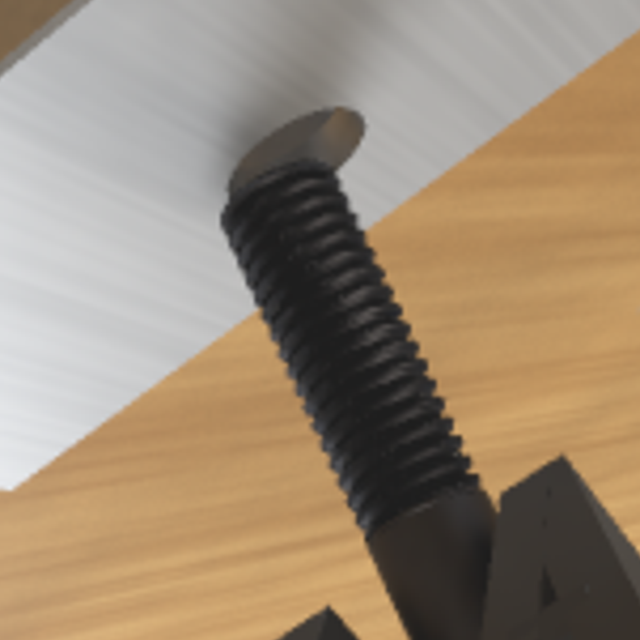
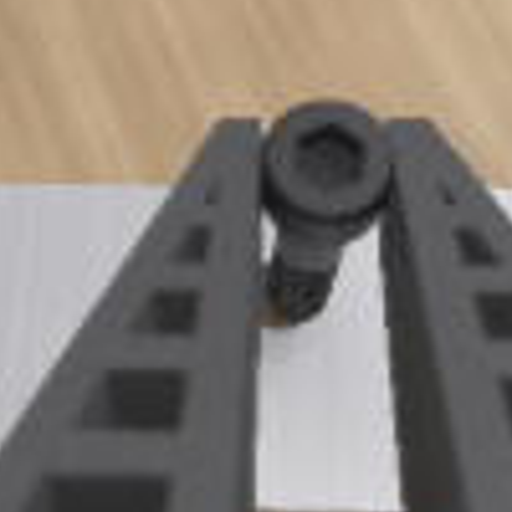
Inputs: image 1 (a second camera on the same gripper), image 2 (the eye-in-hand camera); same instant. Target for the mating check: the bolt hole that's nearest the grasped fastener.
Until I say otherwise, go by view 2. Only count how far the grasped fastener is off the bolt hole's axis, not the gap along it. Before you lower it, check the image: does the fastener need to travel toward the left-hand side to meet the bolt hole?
Yes

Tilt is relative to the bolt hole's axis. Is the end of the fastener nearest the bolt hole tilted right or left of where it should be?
left

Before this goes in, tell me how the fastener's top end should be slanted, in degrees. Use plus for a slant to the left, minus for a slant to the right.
+4°

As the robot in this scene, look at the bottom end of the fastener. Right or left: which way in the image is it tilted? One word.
left
